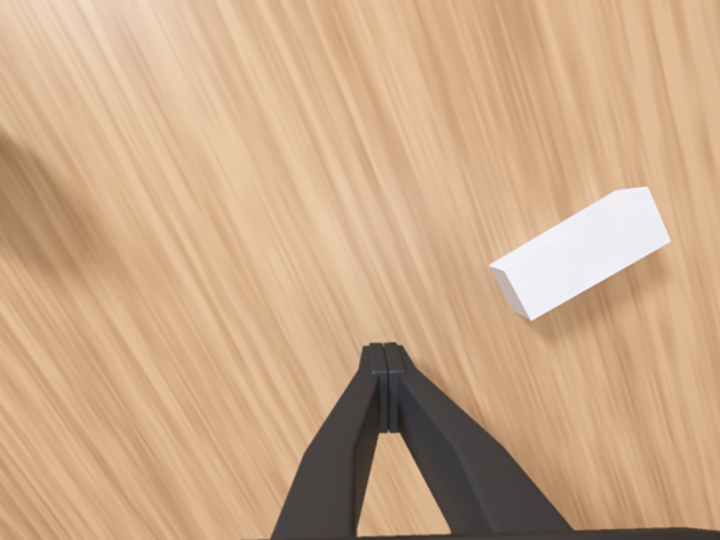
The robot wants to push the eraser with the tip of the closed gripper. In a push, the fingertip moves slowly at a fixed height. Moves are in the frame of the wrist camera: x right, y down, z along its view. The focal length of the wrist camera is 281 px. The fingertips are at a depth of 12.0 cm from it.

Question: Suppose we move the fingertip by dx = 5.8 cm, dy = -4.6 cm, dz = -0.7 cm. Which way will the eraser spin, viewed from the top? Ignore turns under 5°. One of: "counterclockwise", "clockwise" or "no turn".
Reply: clockwise

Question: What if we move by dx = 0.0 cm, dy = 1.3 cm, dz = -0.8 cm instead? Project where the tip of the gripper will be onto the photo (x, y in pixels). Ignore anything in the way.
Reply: (384, 409)
